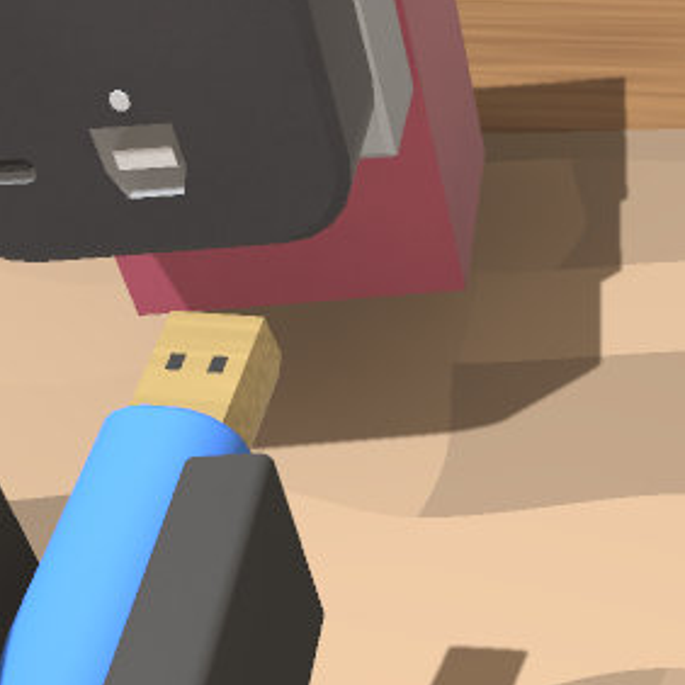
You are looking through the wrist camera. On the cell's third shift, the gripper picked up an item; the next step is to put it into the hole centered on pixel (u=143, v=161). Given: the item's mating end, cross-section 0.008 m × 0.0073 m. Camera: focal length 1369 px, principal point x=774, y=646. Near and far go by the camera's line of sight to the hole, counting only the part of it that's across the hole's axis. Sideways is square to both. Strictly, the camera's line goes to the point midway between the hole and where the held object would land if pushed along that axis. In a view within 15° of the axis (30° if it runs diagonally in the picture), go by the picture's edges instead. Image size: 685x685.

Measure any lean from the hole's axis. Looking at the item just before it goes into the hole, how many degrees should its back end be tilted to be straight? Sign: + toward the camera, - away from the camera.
+19°

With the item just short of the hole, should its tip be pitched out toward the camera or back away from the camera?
Back away from the camera

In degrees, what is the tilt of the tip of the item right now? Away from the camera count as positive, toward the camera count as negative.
-19°

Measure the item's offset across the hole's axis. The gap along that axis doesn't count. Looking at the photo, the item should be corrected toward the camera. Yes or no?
No

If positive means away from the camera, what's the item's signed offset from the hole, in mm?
-14 mm

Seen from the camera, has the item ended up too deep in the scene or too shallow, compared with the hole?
Too shallow

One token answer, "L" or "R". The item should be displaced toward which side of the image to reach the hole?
L

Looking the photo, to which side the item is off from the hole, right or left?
Right
